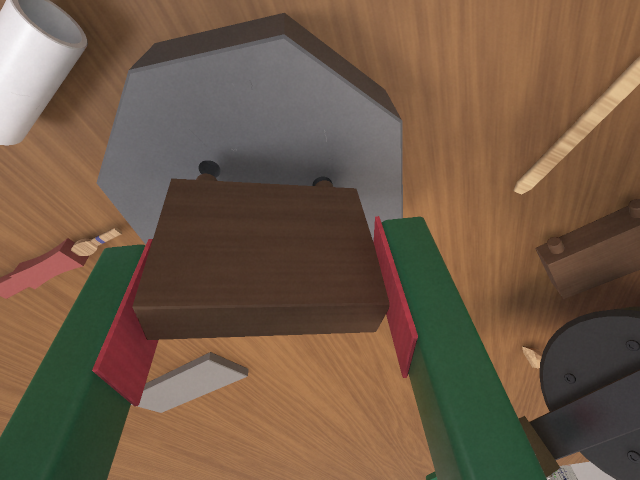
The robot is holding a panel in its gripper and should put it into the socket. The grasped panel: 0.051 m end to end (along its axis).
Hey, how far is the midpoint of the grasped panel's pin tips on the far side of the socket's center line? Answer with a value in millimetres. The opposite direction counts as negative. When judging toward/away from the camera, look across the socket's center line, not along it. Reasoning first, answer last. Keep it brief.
Leading end at [267, 184], socket at [267, 177]
Gap along the axis ≈ 3.9 mm
Pushed straight in, it lands at [267, 177]
Its miss has a component of 0.0 px to the near side
Scale that way ≈ 2.5 px/mm
Offset = 0.0 / 2.5 = 0.0 mm
Answer: 0.0

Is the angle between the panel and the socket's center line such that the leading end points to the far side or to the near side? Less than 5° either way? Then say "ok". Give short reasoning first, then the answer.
Leading end at [267, 184]
50 mm back along its center line: [270, 319]
If it were straight, that would be at [258, 316]
The difference has a component of 3.2 px to the far side
At about 2.47 px/mm, that's 3.2 / 2.47 = 1.3 mm
Its tail end leans asin(1.3 / 50) = 1° that way, so its leading end points to the near side
Answer: ok

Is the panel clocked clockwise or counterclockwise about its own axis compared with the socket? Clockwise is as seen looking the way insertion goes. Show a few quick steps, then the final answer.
Across its leading end, its midline runs from [196, 180] to [332, 187]
Matched to the socket, that would run from [196, 177] to [331, 190]
So it's rolled about 3° counterclockwise
Answer: counterclockwise

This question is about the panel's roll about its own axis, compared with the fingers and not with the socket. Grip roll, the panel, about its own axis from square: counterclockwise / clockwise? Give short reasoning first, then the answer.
Across its leading end, its midline runs from [196, 180] to [332, 187]
Square in the fingers, that would run from [199, 192] to [333, 176]
So it's rolled about 13° clockwise
Answer: clockwise

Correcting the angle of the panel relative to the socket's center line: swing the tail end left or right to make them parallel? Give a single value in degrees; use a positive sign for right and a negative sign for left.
-3

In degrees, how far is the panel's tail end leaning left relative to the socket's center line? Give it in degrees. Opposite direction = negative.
-3
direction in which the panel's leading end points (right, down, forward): [-0.12, -0.72, 0.68]
